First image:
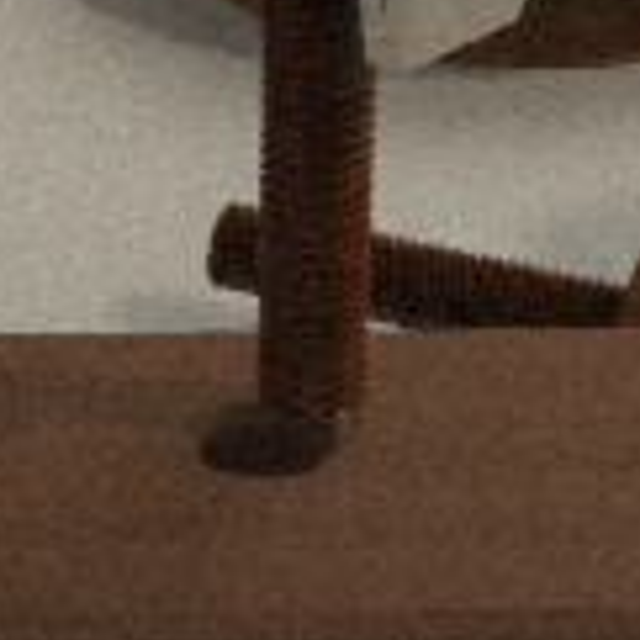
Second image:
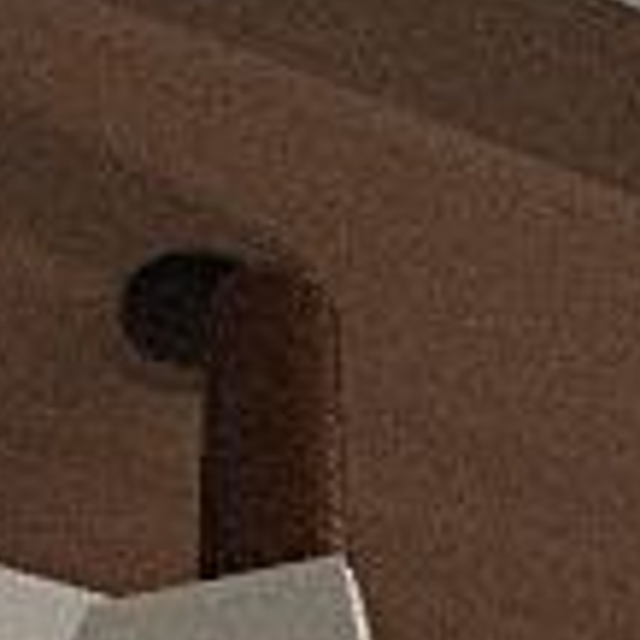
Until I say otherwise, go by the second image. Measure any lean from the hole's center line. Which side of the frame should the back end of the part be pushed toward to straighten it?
Right
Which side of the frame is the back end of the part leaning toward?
Left
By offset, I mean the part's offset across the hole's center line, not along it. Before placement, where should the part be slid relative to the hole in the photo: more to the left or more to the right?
It should be slid more to the left.
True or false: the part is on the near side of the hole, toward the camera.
True
